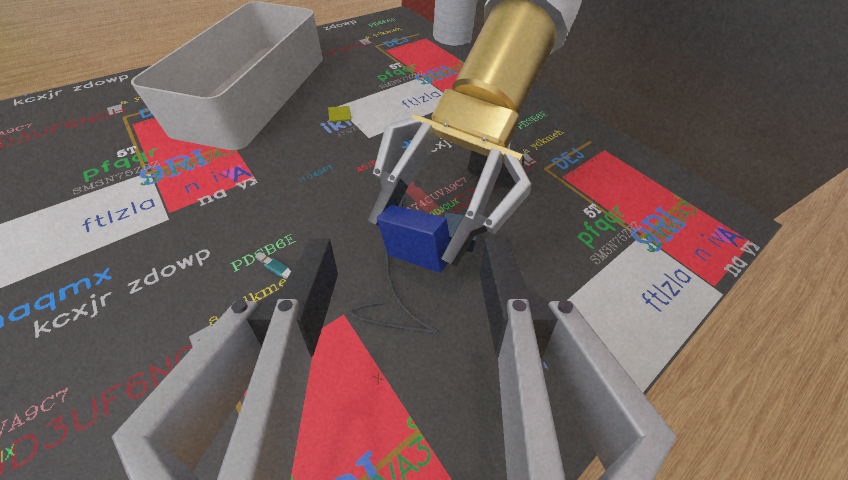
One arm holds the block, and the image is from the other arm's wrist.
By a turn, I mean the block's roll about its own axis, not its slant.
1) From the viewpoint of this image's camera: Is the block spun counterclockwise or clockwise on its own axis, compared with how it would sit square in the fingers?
counterclockwise

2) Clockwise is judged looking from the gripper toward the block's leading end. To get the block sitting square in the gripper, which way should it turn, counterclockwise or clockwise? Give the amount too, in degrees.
counterclockwise, 15°

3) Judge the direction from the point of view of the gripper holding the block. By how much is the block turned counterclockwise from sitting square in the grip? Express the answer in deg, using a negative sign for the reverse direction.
-15

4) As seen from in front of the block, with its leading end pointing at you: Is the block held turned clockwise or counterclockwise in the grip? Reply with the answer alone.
counterclockwise
